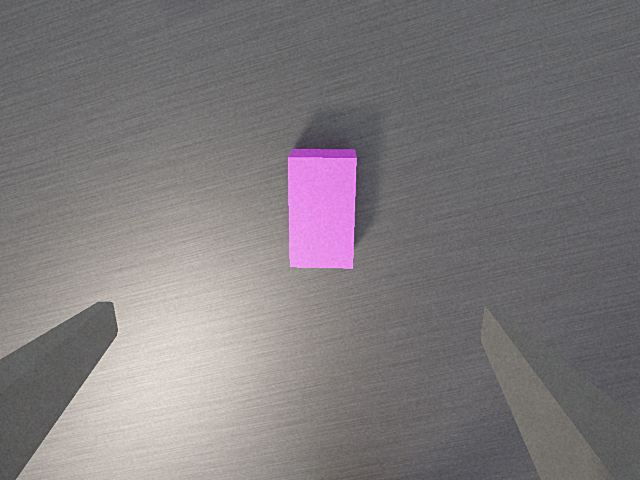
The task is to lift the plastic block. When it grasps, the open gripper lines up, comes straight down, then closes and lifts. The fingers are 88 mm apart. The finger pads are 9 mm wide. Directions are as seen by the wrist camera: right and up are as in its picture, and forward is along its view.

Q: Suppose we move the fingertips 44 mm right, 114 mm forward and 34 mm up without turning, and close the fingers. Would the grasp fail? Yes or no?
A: Yes
